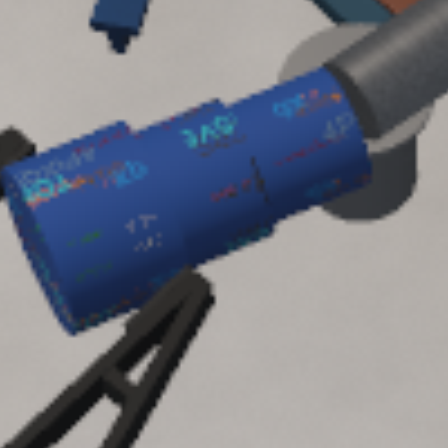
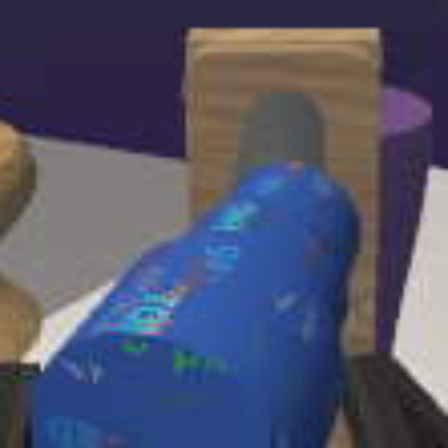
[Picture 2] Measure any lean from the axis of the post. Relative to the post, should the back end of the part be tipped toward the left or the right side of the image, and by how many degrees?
Toward the right side, 13 degrees
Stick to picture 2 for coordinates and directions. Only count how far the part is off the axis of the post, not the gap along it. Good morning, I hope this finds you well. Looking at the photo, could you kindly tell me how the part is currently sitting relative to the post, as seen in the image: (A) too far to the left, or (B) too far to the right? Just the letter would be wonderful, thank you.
B
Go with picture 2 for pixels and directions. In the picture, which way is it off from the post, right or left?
right
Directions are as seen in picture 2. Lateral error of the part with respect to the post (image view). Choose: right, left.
Right
